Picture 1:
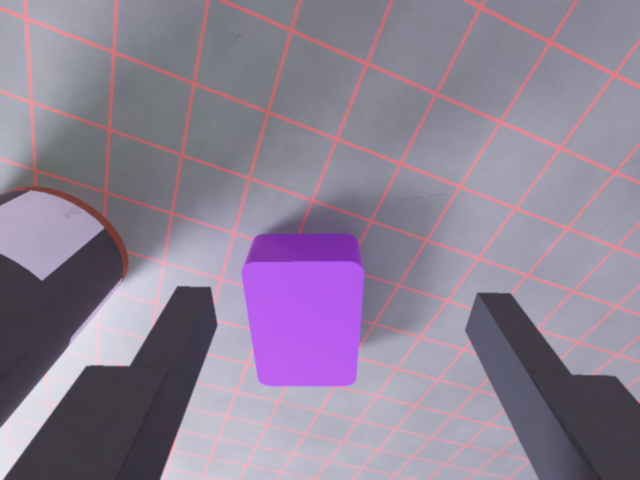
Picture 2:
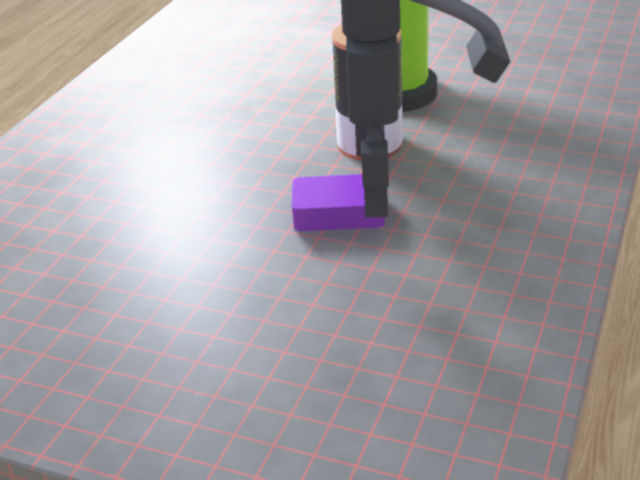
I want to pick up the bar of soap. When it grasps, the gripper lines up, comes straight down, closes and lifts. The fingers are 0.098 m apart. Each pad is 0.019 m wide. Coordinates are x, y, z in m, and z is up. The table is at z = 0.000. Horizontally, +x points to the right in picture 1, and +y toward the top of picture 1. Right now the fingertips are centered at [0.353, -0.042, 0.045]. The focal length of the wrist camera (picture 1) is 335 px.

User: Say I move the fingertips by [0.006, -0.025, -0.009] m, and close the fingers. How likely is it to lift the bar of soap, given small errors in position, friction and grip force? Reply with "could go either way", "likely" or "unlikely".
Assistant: unlikely
